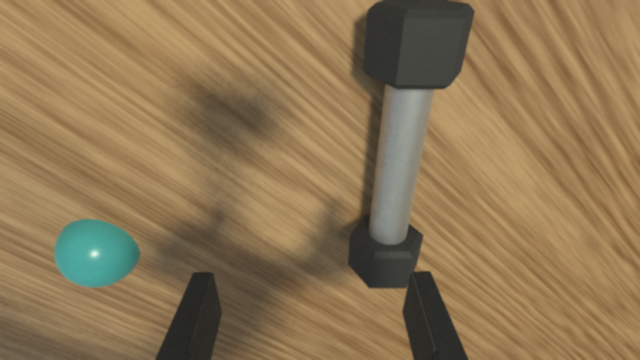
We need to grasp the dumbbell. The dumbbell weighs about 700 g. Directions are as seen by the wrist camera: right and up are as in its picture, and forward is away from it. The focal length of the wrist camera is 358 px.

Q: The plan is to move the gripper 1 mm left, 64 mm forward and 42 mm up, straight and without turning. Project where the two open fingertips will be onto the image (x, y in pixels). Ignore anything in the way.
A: (251, 171) and (373, 171)

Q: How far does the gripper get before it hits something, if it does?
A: All the way
